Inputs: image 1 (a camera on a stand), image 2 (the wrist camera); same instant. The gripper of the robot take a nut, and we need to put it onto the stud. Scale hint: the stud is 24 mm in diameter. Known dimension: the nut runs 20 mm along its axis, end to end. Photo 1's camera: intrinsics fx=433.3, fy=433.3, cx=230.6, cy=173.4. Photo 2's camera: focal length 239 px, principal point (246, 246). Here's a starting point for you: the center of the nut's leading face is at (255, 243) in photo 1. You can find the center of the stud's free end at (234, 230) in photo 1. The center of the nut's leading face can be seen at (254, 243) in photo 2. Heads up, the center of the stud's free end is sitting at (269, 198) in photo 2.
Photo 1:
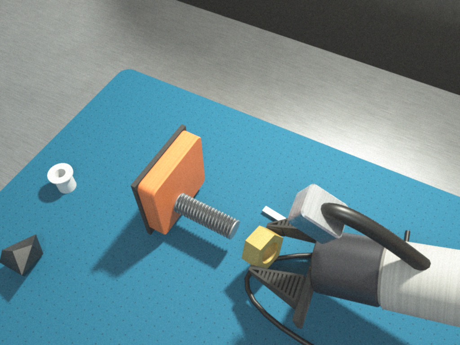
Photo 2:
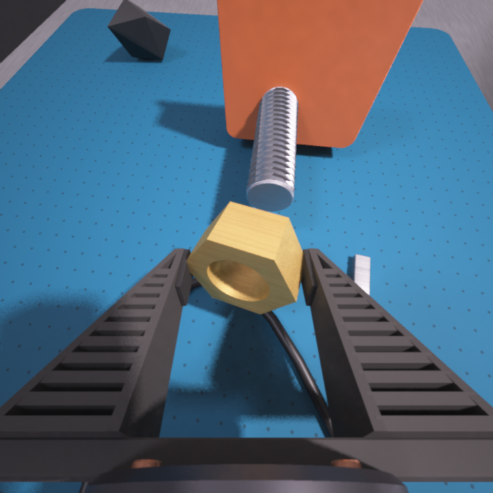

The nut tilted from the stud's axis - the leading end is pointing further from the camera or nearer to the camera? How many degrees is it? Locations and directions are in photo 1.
18° further

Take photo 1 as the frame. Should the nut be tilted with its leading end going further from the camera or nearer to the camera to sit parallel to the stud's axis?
Nearer

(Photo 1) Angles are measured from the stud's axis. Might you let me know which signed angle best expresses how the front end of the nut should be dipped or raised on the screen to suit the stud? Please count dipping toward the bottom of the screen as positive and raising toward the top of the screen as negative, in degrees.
+5°

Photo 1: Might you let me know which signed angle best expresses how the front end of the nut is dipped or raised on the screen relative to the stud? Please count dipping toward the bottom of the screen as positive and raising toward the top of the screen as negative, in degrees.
-5°

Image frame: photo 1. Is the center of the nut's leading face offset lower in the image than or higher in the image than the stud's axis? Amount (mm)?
2.7 mm lower

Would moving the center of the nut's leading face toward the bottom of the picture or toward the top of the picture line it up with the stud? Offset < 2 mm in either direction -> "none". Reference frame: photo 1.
Up

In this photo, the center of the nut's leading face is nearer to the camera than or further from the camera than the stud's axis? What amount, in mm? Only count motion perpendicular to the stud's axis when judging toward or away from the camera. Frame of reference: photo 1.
5.0 mm nearer

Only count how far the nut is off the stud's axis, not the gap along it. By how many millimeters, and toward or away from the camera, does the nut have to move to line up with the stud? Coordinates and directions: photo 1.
5.0 mm away from the camera.
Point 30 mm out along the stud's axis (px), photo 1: (259, 242)
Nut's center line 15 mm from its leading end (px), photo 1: (266, 250)
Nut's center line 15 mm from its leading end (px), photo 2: (242, 271)
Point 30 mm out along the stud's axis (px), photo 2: (263, 254)
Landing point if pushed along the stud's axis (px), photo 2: (260, 193)
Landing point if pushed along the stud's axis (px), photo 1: (232, 231)

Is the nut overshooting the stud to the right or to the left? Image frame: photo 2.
left

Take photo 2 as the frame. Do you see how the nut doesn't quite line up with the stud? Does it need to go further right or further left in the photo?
It needs to go further right.
